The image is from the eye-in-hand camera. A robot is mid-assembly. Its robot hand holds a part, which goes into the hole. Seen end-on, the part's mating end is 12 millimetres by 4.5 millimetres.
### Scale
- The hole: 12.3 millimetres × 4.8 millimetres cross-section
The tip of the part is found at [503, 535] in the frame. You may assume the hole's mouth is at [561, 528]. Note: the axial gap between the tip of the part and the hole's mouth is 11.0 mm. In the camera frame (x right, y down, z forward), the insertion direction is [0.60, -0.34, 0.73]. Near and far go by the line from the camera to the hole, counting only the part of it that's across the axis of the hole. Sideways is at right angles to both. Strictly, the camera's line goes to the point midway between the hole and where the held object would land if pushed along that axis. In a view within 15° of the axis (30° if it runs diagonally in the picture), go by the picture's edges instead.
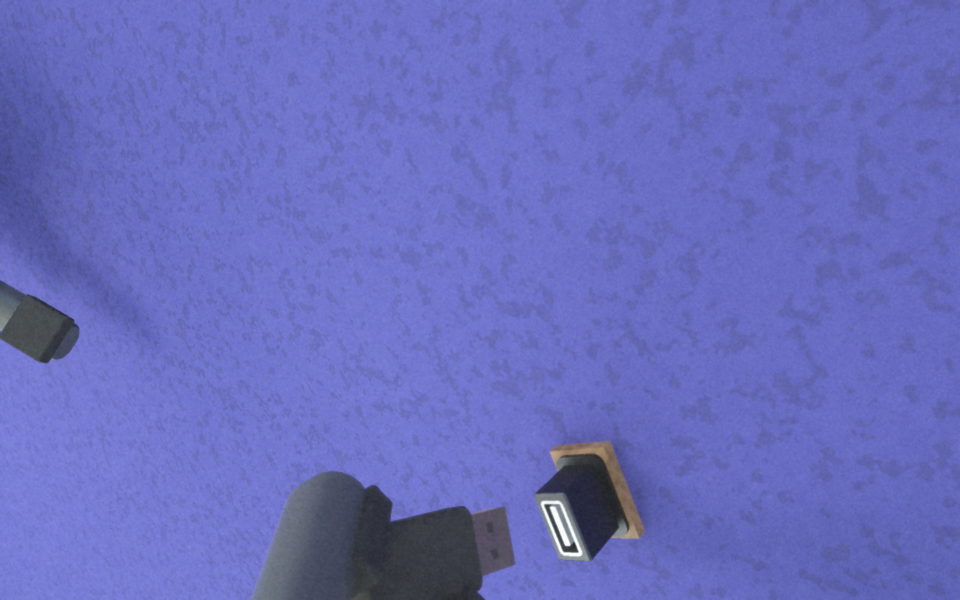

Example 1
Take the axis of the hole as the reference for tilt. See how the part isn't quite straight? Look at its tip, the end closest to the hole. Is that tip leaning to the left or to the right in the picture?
Right
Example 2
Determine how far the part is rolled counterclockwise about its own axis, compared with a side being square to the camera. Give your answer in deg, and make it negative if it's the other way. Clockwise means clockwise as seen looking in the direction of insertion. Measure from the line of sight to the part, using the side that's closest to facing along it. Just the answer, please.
-8
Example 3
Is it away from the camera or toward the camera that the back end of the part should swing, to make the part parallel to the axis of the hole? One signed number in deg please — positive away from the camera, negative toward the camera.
12
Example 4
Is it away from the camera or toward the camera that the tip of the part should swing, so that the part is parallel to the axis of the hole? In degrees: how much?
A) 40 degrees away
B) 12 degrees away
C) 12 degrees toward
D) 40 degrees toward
C
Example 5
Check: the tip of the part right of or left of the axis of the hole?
Left
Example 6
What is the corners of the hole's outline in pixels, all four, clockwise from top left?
[542, 503], [560, 503], [580, 553], [562, 552]
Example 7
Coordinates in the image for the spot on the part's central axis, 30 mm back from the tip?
[393, 569]
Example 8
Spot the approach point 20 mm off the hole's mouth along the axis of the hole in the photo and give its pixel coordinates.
[509, 584]
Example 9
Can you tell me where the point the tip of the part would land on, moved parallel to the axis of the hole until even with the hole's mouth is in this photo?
[532, 507]
